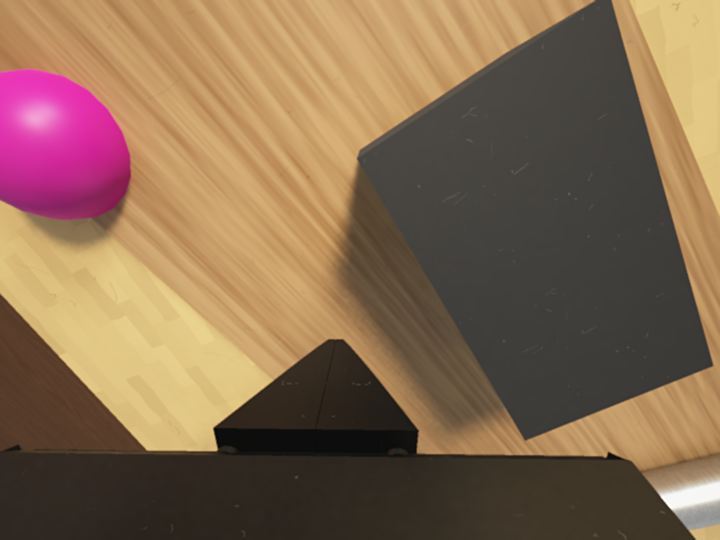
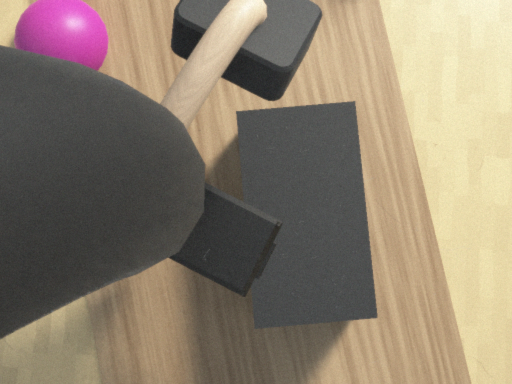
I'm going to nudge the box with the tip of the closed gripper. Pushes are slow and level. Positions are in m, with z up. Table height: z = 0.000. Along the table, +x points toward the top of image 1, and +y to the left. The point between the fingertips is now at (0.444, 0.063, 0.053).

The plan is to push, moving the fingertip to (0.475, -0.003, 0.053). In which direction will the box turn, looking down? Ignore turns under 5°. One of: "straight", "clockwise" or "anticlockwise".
straight

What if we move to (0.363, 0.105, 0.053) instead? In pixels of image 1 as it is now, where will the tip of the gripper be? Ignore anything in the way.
(250, 493)

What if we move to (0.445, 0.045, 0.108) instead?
(396, 499)

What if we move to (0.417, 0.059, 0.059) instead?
(347, 418)
